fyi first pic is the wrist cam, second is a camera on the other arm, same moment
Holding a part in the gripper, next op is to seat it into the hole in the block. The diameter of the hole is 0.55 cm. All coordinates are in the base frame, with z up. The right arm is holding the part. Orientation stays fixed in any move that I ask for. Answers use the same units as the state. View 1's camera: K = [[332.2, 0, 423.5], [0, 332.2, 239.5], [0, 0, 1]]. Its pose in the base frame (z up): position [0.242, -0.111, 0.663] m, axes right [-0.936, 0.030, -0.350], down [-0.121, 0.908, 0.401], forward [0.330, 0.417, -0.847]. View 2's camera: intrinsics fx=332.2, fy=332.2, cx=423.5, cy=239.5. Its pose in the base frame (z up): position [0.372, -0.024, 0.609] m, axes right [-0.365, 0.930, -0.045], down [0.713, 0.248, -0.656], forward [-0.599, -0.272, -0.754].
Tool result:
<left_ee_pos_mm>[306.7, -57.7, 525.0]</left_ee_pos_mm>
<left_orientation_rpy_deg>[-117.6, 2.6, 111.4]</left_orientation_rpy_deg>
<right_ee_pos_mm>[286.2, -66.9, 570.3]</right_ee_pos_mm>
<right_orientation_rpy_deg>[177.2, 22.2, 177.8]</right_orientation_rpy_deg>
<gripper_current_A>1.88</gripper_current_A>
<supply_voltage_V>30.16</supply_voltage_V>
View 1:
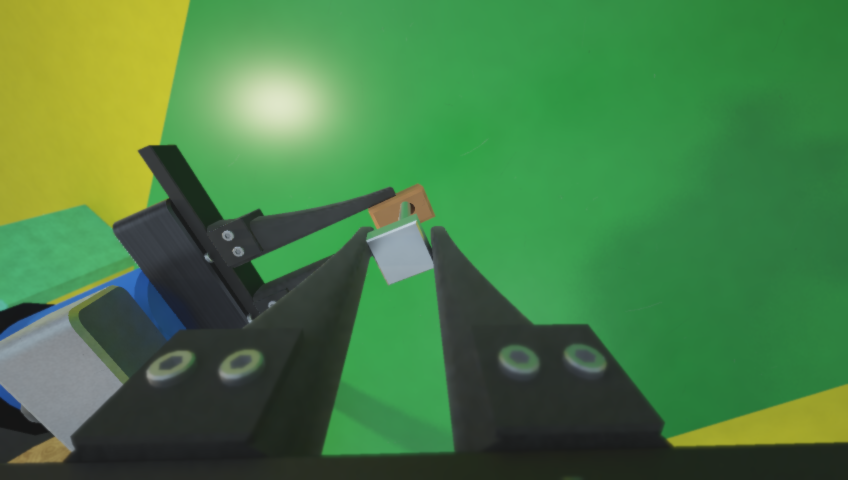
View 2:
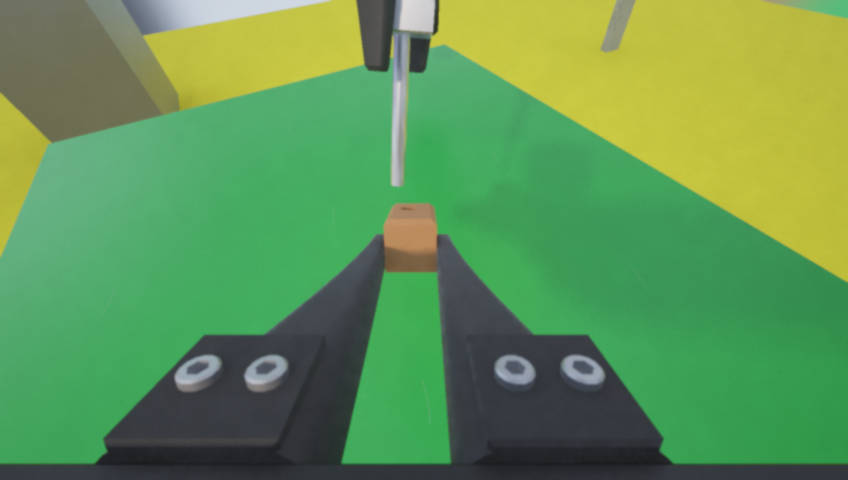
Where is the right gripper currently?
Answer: [286.2, -66.9, 570.3]
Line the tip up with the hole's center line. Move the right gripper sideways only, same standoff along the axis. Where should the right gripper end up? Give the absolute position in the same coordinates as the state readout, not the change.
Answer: [283.9, -64.2, 569.4]
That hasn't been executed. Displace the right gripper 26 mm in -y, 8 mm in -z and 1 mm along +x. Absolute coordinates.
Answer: [287.2, -92.9, 562.3]
